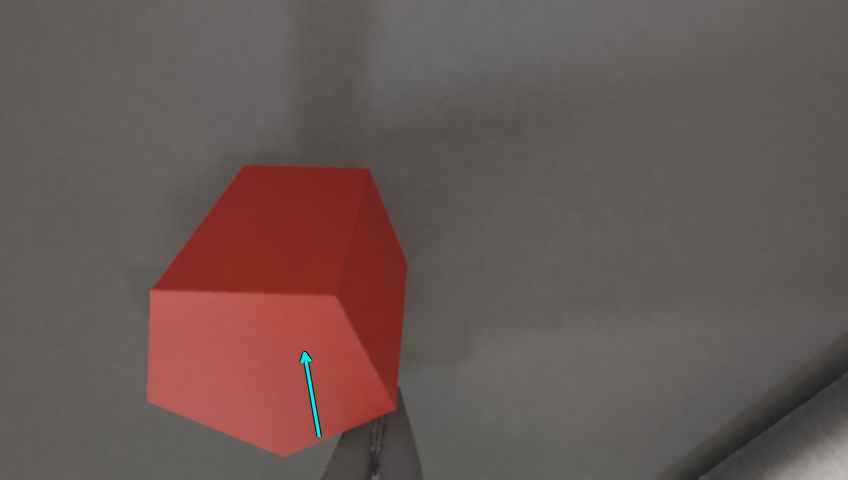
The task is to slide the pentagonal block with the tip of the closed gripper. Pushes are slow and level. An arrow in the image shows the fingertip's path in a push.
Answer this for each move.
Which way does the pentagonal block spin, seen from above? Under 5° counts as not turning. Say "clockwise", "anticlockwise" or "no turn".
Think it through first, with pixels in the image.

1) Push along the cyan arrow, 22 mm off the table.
Center of mass: (294, 295)
Path: (319, 436) to (304, 353)
The line of the push goes through the center of mass.
That leaves almost no lever to turn it.
Answer: no turn
